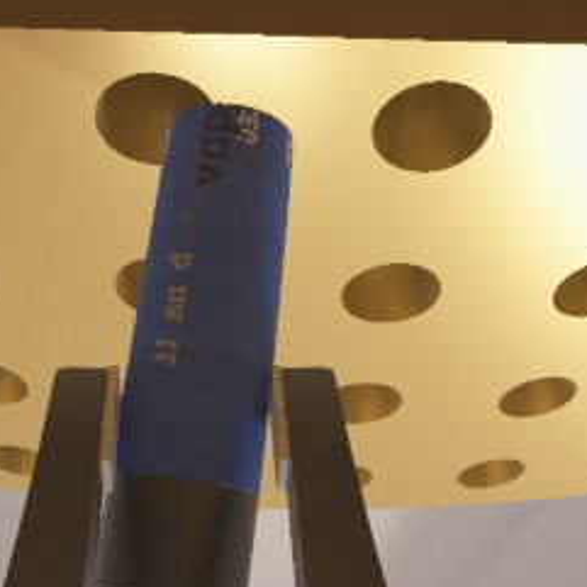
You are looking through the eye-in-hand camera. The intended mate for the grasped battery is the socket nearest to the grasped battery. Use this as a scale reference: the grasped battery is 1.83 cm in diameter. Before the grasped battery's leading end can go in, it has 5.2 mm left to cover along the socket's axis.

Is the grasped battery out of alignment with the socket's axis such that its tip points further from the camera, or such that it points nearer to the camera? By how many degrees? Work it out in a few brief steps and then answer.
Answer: If it were straight, the grasped battery would be seen about 43° from end-on
It's seen about 59° from end-on
Its back end leans 59 - 43 = 16° further from the camera, so its tip points nearer to the camera
Answer: 16° nearer
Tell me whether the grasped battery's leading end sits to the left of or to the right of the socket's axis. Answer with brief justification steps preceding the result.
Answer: Tip at (231, 135), socket at (156, 121)
Gap along the axis ≈ 5.2 mm
Pushed straight in, it lands at (232, 111)
Its miss has a component of 74.6 px to the right
Scale that way ≈ 6.64 px/mm
Offset = 74.6 / 6.64 = 11.2 mm
Answer: right
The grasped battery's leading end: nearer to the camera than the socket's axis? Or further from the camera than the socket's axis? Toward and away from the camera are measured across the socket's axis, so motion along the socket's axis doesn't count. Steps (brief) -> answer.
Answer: Tip at (231, 135), socket at (156, 121)
Gap along the axis ≈ 5.2 mm
Pushed straight in, it lands at (232, 111)
Its miss has a component of 16.3 px nearer to the camera
Scale that way ≈ 4.94 px/mm
Offset = 16.3 / 4.94 = 3.3 mm
Answer: nearer
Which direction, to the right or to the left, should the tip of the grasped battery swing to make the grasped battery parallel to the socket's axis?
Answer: left
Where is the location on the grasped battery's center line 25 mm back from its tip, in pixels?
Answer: (210, 297)
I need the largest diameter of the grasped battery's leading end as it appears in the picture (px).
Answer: 126
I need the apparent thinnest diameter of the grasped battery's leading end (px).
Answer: 64
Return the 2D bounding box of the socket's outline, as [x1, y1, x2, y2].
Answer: [94, 72, 218, 165]
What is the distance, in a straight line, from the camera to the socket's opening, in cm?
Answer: 13.0 cm
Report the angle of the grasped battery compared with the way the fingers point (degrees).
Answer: 31
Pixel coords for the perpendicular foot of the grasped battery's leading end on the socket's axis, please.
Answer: (153, 144)
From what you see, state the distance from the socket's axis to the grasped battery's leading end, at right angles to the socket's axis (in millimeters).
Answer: 11.7
